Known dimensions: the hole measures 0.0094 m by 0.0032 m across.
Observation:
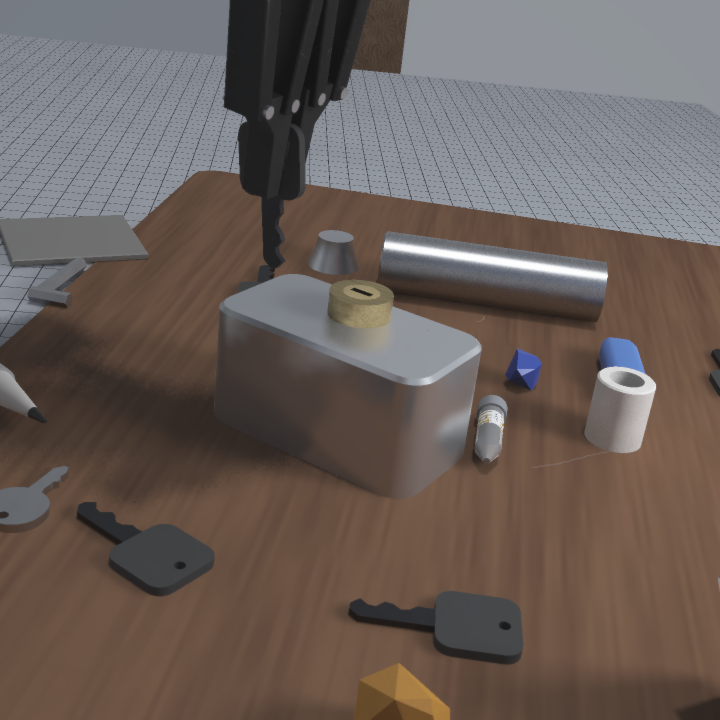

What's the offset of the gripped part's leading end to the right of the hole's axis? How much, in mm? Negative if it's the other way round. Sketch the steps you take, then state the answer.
Leading end at (274, 267), hole at (361, 292)
Gap along the axis ≈ 10.4 mm
Pushed straight in, it lands at (272, 292)
Its miss has a component of 88.4 px to the left
Scale that way ≈ 2.56 px/mm
Offset = 88.4 / 2.56 = 34.5 mm
Answer: -34.5

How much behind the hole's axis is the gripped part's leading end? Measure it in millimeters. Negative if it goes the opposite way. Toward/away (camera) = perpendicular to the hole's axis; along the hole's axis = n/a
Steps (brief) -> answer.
Leading end at (274, 267), hole at (361, 292)
Gap along the axis ≈ 10.4 mm
Pushed straight in, it lands at (272, 292)
Its miss has a component of 9.0 px toward the viewer
Scale that way ≈ 0.99 px/mm
Offset = 9.0 / 0.99 = 9.1 mm
Answer: -9.1

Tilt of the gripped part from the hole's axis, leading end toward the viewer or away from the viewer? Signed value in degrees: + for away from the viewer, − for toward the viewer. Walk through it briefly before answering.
Leading end at (274, 267)
20 mm back along its center line: (273, 215)
If it were straight, that would be at (278, 217)
The difference has a component of 1.4 px away from the viewer
At about 0.88 px/mm, that's 1.4 / 0.88 = 1.6 mm
Its top leans asin(1.6 / 20) = 5° that way, so its leading end points toward the viewer
Answer: -5

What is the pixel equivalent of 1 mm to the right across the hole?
2.5

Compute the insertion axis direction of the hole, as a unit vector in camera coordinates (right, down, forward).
[-0.11, 0.89, 0.44]

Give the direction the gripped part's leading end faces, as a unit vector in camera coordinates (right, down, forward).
[0.00, 0.93, 0.37]

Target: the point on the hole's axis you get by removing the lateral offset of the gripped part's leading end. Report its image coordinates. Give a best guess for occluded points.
(364, 267)

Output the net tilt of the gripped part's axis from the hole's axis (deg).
7
